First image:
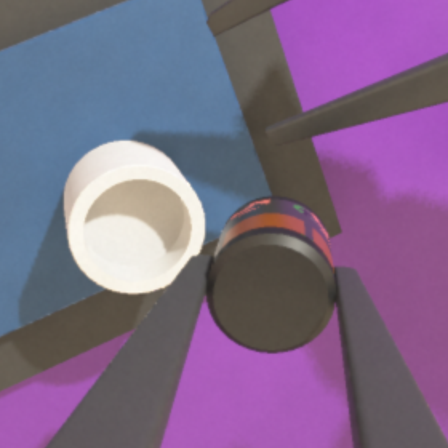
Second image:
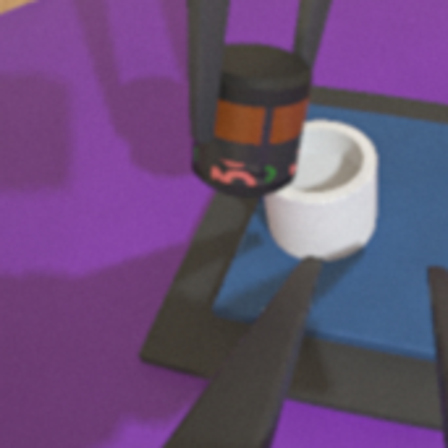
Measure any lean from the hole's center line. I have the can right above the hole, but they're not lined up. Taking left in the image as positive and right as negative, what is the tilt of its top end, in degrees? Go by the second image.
-14°

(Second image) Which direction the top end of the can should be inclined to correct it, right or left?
It should be inclined to the left.

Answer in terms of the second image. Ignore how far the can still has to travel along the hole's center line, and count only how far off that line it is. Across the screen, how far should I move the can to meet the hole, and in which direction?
24.5 mm to the right

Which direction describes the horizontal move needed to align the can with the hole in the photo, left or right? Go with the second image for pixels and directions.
Right

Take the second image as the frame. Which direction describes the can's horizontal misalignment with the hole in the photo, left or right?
Left

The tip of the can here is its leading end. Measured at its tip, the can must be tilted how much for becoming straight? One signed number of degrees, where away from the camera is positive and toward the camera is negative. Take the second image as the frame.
+14°

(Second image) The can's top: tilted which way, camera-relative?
Away from the camera.

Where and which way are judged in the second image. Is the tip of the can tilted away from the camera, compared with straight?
No

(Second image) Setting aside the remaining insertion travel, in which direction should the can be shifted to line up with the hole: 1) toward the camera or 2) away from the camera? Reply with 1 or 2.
2

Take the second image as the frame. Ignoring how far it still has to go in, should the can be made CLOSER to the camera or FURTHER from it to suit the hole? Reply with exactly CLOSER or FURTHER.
FURTHER

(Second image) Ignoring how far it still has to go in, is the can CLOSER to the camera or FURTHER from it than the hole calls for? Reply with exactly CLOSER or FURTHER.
CLOSER
